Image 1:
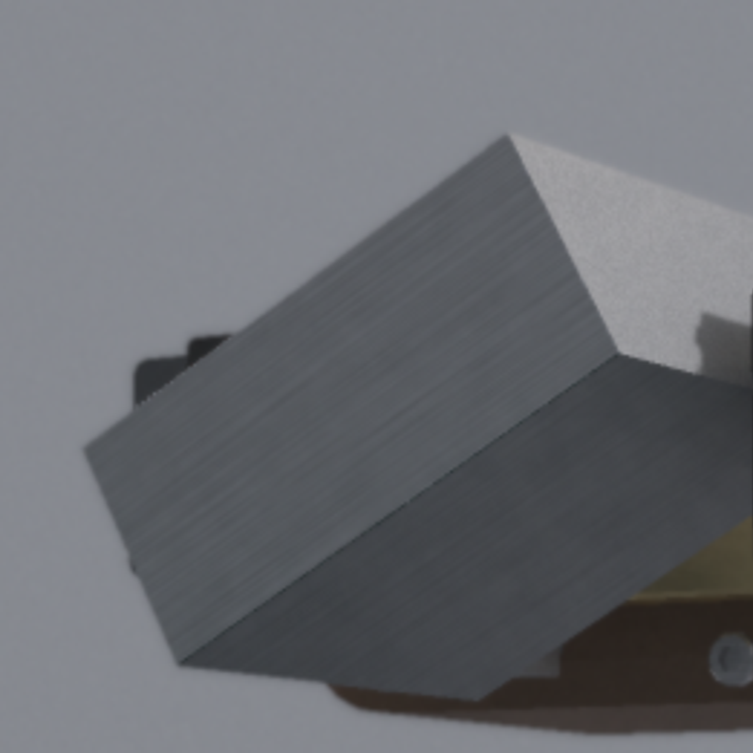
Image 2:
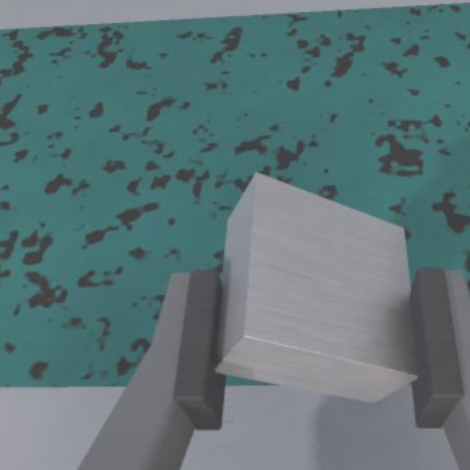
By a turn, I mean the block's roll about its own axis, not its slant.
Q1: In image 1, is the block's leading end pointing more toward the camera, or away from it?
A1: toward

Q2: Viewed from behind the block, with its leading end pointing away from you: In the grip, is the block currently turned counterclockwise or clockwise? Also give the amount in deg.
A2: clockwise, 29°

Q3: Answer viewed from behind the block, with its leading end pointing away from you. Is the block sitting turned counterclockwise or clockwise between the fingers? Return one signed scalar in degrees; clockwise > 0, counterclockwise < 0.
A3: 29

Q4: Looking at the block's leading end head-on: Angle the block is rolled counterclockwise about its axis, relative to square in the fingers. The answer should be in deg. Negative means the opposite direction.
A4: 29
